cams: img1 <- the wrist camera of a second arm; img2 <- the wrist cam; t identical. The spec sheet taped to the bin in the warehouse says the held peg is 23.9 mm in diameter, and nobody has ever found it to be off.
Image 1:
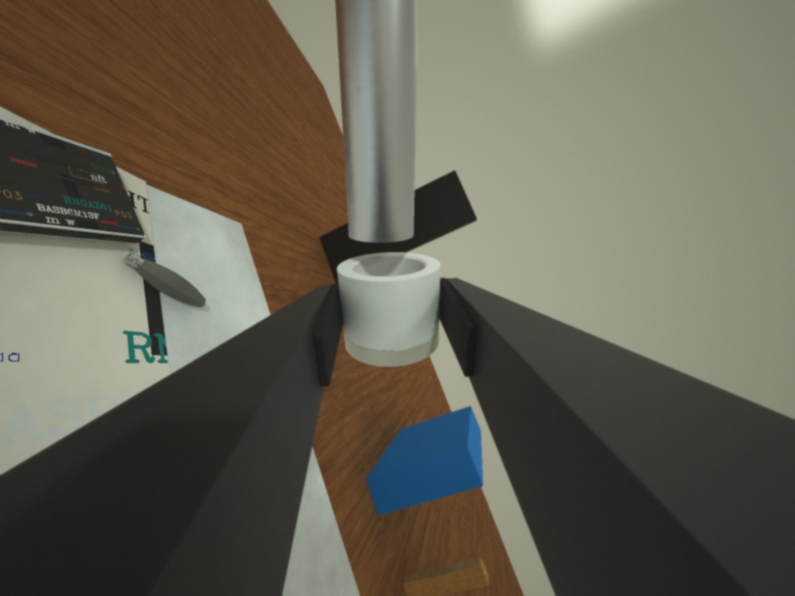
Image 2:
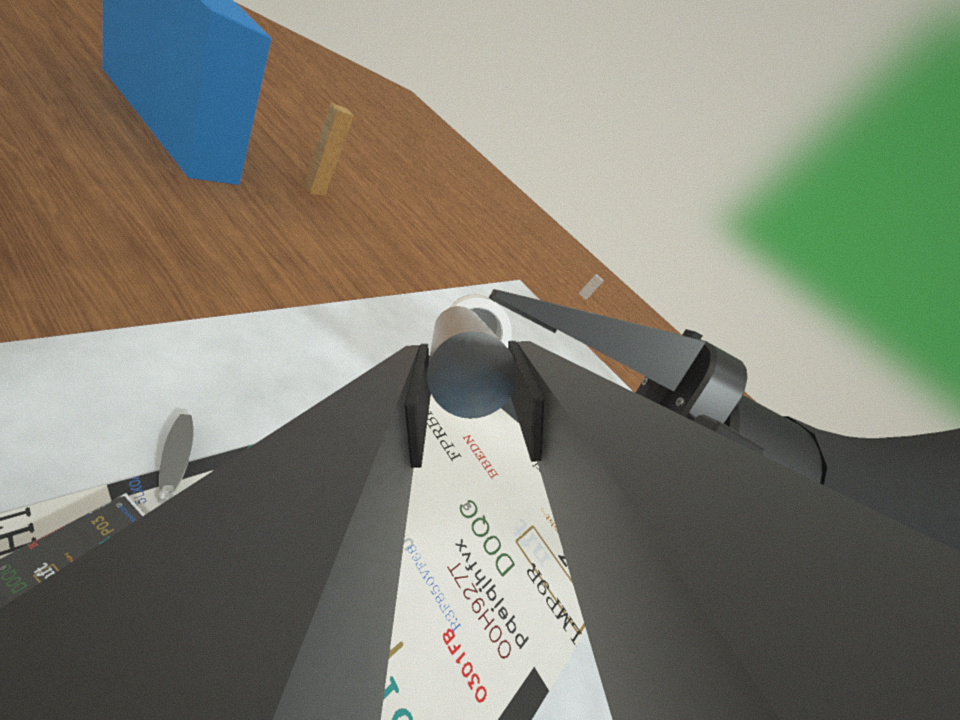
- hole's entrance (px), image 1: (388,264)
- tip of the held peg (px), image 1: (381,234)
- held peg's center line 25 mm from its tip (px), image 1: (379,162)
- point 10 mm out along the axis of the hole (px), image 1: (387,236)
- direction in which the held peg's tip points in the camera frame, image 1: [0.00, 0.92, 0.39]
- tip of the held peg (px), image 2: (458,330)
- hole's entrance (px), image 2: (477,332)
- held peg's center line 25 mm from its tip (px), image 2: (460,338)
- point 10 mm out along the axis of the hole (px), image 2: (478,336)
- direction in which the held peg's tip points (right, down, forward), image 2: [-0.10, -0.21, 0.97]
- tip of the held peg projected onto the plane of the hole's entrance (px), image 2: (458,327)
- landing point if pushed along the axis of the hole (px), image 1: (382,257)

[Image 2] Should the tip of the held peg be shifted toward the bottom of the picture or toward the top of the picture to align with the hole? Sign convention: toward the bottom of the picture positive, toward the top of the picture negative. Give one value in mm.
2.7

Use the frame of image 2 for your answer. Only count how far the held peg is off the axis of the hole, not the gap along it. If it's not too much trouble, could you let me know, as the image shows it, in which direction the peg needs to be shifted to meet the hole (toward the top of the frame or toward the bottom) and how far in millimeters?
Toward the bottom of the frame, 2.7 mm

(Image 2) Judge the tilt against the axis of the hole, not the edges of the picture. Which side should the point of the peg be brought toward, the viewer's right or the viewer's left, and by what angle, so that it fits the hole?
The viewer's right, 2°

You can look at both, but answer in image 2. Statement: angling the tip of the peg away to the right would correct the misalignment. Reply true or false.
true

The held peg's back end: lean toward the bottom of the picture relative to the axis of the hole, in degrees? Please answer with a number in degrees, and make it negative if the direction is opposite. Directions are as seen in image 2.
-1

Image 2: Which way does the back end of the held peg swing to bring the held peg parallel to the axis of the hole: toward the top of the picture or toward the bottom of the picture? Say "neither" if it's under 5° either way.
neither

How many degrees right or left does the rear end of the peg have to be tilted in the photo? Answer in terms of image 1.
2° left.

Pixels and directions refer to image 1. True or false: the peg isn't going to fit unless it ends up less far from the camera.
True
